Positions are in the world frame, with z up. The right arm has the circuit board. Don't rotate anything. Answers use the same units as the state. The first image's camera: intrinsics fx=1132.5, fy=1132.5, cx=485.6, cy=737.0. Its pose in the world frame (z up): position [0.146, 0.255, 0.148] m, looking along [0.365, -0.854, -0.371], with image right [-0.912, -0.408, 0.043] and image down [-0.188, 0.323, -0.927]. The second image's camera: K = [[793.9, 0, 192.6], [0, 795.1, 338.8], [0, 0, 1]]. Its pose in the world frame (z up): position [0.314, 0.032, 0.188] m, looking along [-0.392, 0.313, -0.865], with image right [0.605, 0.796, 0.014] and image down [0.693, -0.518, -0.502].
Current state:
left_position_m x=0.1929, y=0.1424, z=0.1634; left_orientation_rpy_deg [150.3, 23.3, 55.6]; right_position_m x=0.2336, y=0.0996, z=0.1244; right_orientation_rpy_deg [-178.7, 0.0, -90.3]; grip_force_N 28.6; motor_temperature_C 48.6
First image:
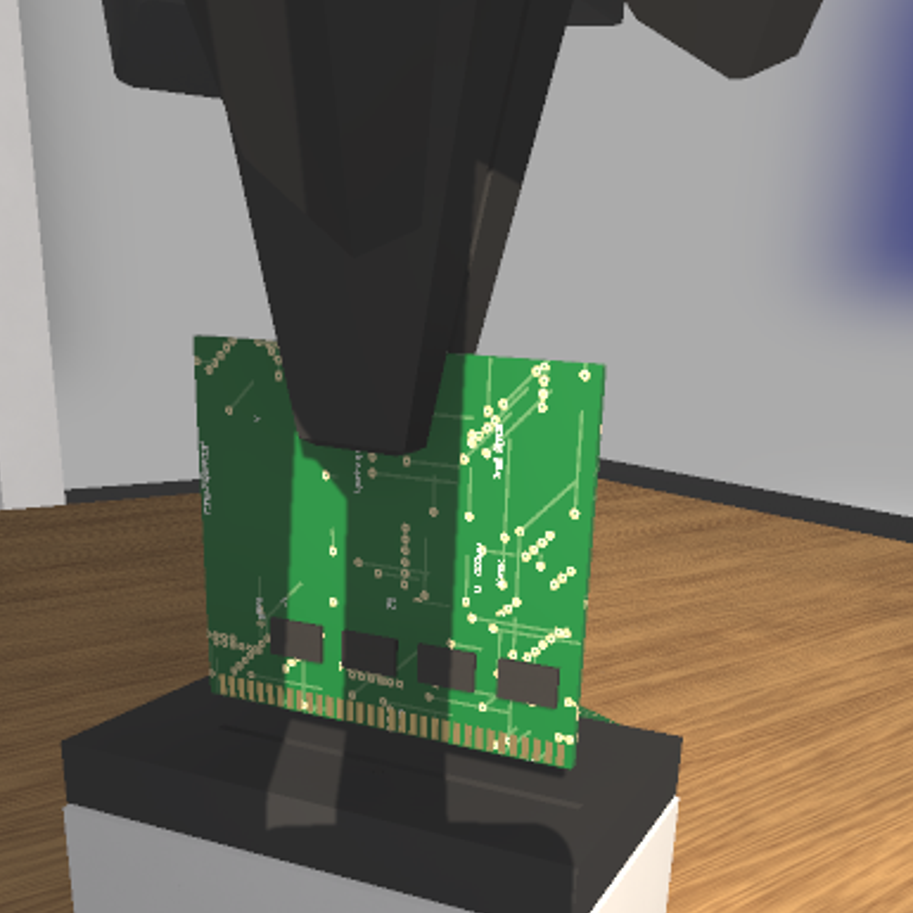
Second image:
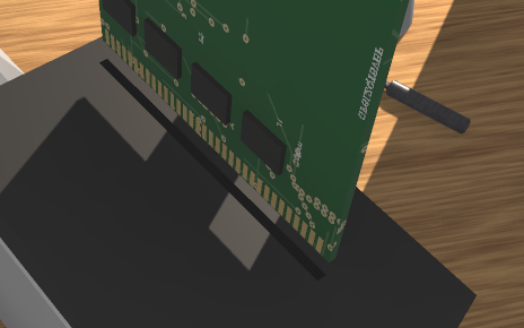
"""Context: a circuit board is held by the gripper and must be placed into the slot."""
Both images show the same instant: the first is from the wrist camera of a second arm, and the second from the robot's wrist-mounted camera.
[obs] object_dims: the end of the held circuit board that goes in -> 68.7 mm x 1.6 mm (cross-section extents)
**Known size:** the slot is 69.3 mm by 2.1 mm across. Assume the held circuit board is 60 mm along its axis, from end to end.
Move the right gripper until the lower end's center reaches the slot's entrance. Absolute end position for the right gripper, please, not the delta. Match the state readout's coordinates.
x=0.2322, y=0.0995, z=0.1180
